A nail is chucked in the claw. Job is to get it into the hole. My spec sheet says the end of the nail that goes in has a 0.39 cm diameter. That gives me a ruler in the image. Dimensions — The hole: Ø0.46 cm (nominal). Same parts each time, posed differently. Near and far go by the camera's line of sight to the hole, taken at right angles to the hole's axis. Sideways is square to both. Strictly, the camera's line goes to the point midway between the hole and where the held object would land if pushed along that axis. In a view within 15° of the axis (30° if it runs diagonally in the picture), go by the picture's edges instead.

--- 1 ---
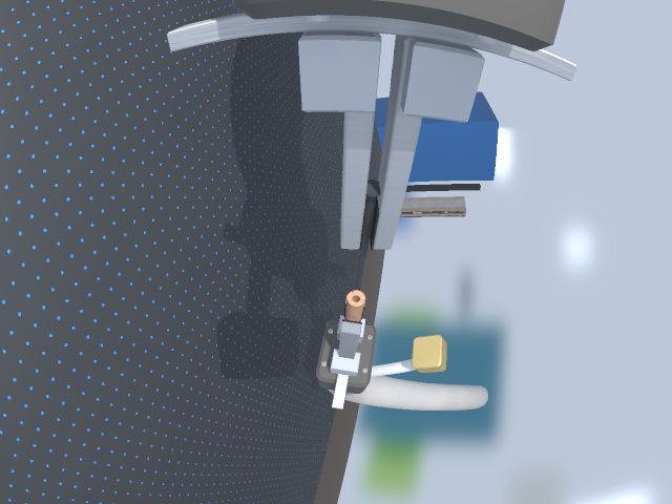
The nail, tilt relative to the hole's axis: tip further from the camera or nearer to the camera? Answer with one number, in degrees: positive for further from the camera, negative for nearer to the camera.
0
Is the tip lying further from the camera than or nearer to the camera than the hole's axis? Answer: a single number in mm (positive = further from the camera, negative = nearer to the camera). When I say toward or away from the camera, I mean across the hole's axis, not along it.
0
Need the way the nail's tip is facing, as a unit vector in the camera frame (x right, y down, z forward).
[-0.01, 0.59, 0.80]
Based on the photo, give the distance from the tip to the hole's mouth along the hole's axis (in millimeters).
11

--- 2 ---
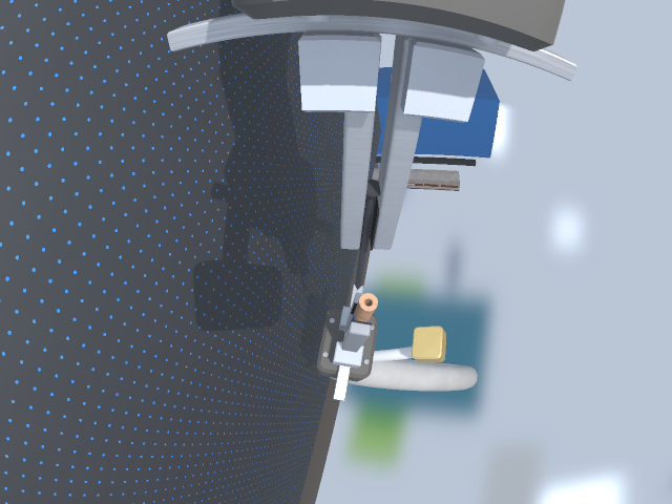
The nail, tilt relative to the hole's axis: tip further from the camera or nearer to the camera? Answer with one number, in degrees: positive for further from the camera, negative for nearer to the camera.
-5
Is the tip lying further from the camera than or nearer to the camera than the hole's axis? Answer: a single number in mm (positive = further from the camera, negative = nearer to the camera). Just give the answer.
3
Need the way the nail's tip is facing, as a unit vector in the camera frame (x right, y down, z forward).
[-0.01, 0.59, 0.80]
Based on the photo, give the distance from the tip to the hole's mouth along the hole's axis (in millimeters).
4

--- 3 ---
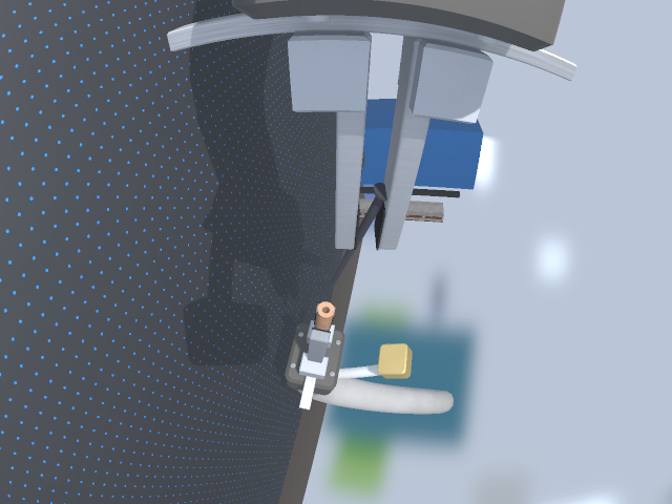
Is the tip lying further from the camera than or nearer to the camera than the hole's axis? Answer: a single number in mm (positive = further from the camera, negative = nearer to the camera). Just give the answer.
3
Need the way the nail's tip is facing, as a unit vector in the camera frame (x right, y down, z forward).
[-0.27, 0.55, 0.79]
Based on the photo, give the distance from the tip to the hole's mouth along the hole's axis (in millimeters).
26

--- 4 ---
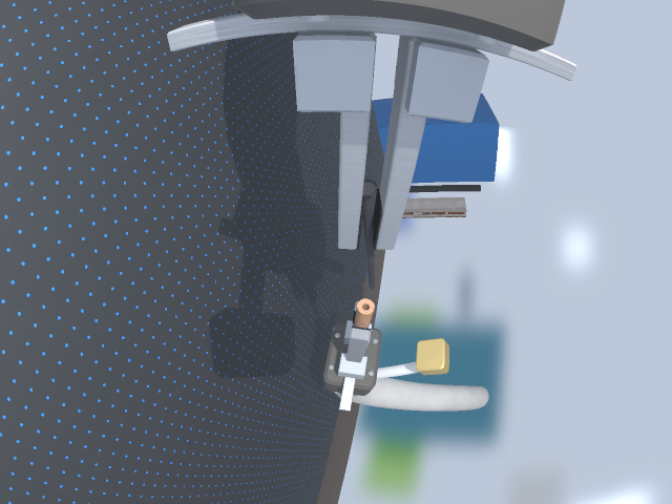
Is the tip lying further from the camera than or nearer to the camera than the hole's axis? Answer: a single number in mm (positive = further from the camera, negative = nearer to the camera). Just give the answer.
1
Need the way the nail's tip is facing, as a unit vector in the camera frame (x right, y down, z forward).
[0.14, 0.60, 0.79]
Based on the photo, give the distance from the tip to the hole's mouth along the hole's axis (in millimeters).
21

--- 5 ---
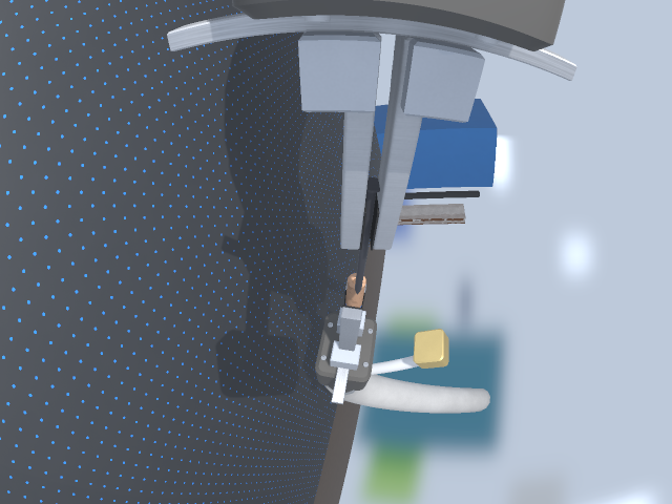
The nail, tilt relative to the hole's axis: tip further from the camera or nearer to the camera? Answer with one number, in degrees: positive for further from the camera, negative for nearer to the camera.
-2
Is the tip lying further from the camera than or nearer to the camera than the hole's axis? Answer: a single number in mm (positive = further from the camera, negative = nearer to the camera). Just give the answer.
-10
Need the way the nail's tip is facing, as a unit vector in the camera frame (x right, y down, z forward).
[-0.01, 0.65, 0.76]
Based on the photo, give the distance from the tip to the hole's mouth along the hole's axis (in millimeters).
2

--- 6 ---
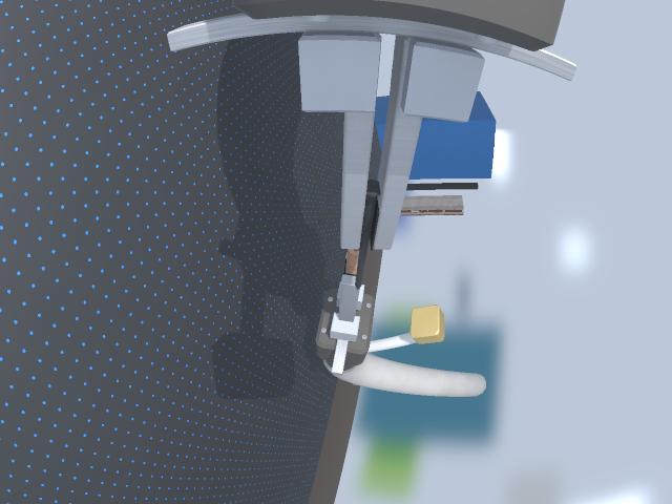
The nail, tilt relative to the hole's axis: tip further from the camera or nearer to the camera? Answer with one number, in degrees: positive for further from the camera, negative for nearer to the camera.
0
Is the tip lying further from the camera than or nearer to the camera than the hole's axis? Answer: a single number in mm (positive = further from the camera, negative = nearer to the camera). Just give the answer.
-31
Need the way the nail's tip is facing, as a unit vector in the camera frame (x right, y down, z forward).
[-0.01, 0.59, 0.80]
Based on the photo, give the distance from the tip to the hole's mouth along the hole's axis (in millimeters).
1
